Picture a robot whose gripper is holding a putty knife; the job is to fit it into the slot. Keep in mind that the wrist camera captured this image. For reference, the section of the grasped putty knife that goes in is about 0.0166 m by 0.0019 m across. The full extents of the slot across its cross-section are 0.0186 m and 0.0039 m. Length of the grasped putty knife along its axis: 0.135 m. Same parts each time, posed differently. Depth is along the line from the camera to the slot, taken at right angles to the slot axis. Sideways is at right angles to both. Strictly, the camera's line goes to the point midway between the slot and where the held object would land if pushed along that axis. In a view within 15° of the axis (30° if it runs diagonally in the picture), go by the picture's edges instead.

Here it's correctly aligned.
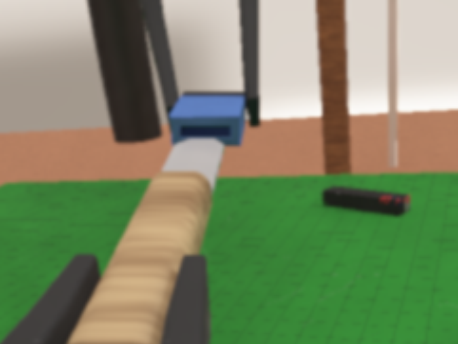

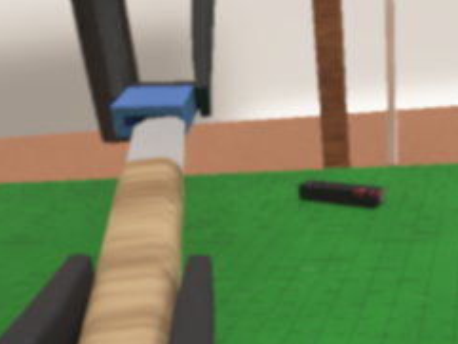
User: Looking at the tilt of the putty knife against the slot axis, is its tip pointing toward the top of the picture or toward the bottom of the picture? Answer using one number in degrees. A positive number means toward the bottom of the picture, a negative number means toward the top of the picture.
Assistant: -4
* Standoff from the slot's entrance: 9.4 mm

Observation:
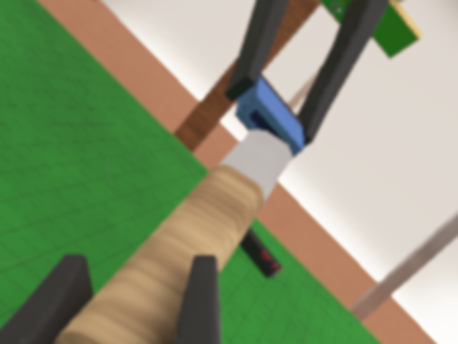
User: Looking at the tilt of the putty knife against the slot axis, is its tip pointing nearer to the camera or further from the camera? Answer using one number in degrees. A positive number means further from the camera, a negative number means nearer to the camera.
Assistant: -1
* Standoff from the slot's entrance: 10.3 mm

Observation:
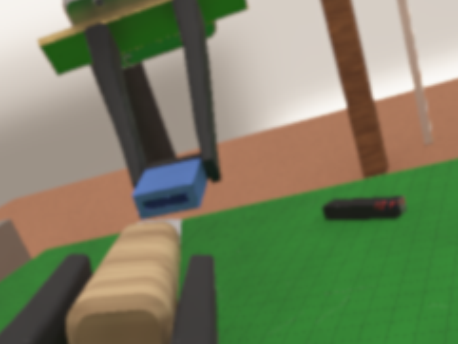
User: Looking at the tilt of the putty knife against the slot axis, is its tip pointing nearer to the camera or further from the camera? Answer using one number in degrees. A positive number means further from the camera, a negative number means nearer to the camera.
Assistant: +18
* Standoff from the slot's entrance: 24.7 mm

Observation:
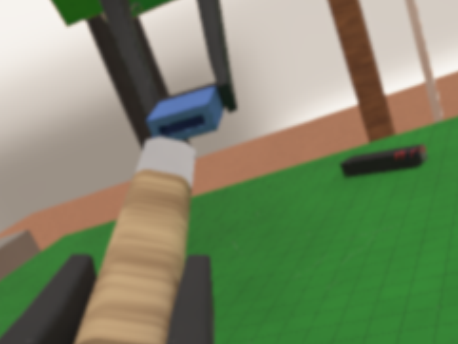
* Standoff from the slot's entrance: 29.1 mm

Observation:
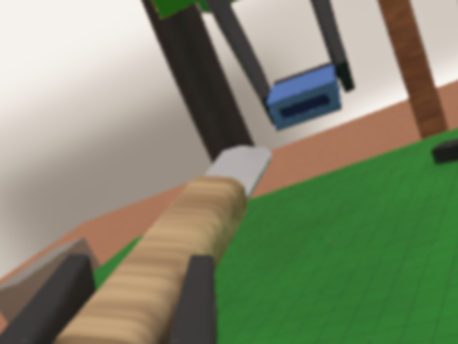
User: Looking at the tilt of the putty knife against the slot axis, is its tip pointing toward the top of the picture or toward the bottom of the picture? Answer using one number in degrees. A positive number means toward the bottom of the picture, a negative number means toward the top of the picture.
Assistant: +1
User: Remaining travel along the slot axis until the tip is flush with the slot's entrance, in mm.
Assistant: Unclear from nearly end-on: roughly 3 to 28 mm. A side view would settle it.

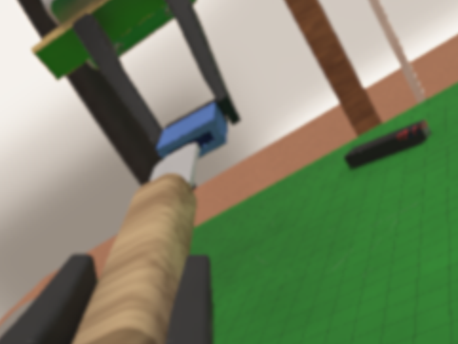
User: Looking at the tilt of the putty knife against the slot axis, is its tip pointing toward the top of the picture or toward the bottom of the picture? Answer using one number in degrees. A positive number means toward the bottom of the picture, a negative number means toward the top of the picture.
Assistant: 0
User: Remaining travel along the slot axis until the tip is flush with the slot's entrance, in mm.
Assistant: Unclear at this size: roughly 6 to 32 mm. A closer look would help.

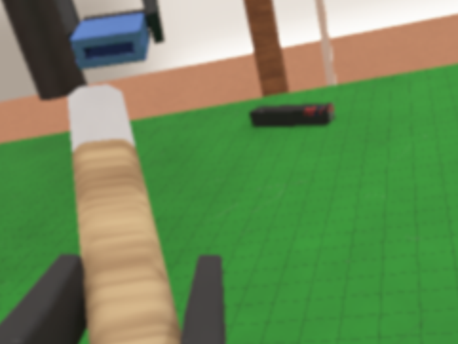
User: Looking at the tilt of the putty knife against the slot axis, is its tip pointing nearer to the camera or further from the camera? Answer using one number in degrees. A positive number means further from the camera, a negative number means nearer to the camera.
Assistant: 0
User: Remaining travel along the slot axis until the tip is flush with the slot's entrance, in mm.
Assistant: Unclear at this size: roughly 20 to 46 mm. A closer look would help.
